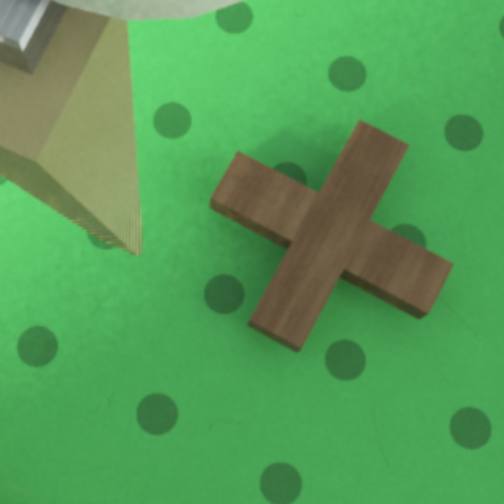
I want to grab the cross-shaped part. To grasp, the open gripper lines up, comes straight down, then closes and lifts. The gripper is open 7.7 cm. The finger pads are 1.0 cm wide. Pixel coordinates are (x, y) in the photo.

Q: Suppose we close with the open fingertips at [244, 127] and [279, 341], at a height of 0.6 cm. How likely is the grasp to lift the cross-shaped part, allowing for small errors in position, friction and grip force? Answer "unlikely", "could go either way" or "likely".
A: could go either way
